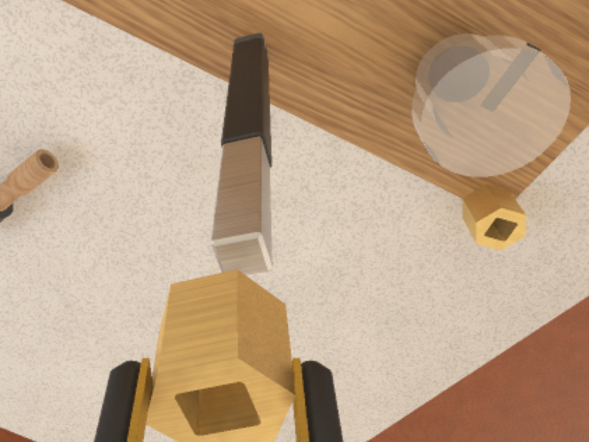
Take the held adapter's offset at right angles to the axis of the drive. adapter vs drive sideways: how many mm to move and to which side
3.8 mm, right

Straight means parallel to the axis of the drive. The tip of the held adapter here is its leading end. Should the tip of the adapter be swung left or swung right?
It should be swung right.

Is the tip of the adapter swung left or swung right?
It's swung left.

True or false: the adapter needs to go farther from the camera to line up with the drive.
False
